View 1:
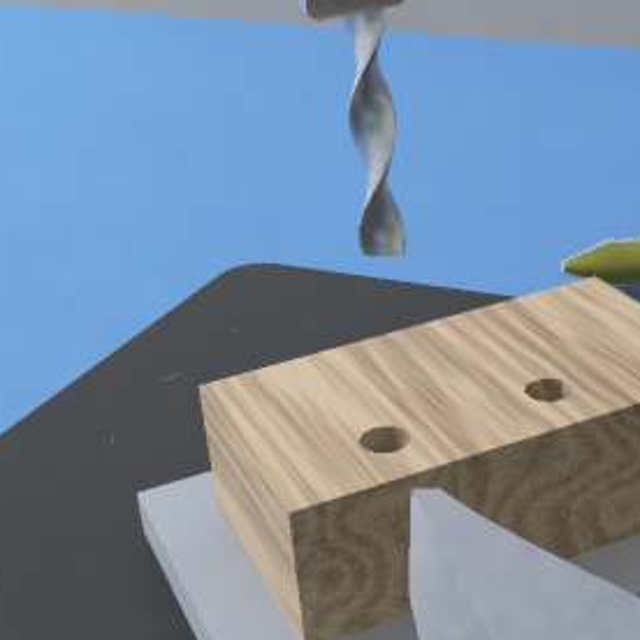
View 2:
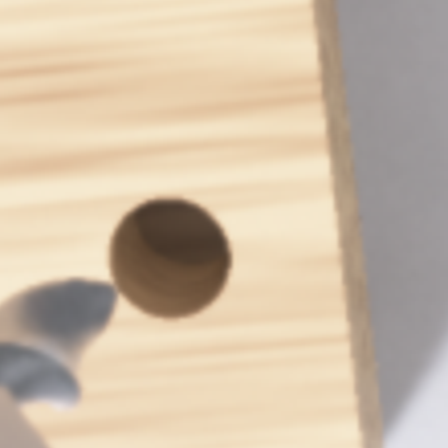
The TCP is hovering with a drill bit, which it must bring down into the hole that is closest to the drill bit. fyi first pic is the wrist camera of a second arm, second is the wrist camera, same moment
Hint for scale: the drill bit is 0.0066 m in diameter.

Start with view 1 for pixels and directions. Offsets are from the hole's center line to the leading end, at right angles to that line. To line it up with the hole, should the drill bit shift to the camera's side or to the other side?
the camera's side
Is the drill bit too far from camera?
Yes
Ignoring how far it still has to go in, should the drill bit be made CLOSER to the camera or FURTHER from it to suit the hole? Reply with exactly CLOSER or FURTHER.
CLOSER
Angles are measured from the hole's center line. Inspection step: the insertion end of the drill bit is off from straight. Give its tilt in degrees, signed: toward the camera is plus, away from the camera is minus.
7°
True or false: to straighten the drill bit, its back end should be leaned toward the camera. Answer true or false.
true
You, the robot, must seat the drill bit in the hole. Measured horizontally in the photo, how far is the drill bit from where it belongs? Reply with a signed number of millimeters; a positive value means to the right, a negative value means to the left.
+1.8 mm
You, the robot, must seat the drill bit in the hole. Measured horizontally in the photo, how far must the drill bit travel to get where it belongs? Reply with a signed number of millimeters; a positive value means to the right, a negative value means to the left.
-1.8 mm
